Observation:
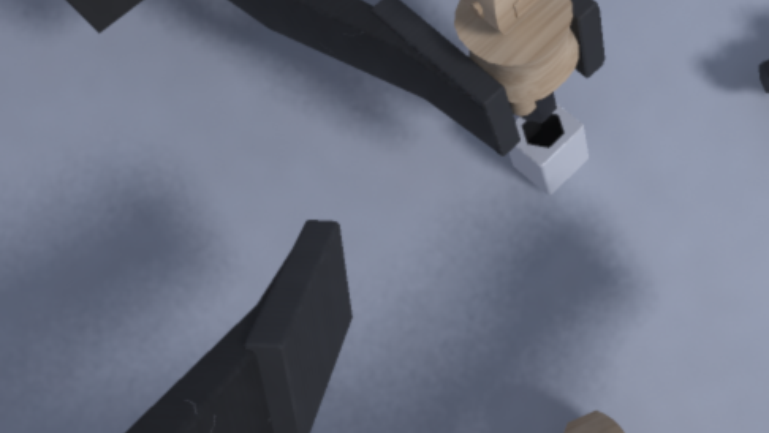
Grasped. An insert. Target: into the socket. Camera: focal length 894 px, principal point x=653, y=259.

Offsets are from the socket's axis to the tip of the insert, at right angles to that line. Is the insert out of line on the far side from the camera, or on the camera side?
On the far side from the camera, 1.2 mm.

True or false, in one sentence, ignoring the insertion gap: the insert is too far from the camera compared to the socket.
True, it is too far from the camera.
